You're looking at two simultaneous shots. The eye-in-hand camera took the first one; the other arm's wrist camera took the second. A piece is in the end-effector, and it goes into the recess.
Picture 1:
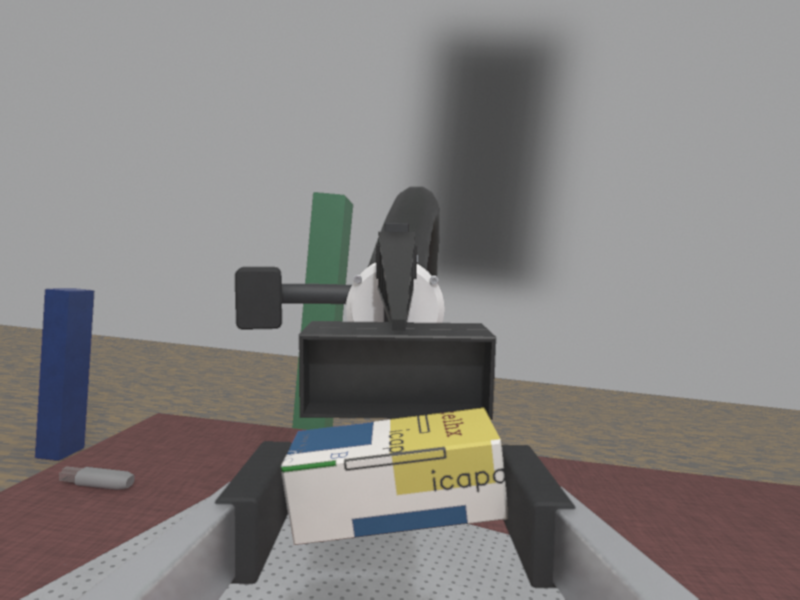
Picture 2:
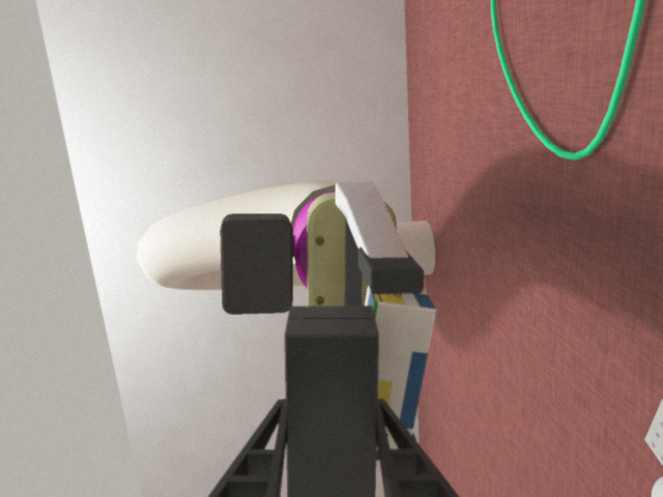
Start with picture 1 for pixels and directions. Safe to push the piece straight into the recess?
Not yet. Roll the piece 8 degrees clockwise, as seen from its back end. Shift the piece 1 mm right and 20 mm towards the camera. Then guide it straight in.
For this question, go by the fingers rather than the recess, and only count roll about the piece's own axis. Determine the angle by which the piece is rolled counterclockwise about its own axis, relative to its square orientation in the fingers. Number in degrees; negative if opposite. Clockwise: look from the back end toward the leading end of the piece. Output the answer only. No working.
8
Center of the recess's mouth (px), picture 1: [397, 378]
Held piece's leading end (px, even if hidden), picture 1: [395, 452]
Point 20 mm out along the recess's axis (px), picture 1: [398, 400]
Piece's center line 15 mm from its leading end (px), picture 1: [395, 478]
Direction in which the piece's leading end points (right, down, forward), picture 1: [-0.02, -0.13, 0.99]
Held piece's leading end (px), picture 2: [392, 381]
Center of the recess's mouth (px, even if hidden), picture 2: [330, 391]
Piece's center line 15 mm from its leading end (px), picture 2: [386, 361]
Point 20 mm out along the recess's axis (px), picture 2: [330, 363]
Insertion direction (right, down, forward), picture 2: [0.01, 0.22, -0.98]
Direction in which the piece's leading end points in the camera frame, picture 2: [0.01, 0.22, -0.98]
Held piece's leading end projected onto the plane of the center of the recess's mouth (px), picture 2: [394, 389]
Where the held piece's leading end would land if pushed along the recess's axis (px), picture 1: [395, 444]
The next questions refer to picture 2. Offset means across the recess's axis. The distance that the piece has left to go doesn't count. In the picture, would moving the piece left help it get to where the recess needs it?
Yes
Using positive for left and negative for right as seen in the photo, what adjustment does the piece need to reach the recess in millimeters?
+20 mm
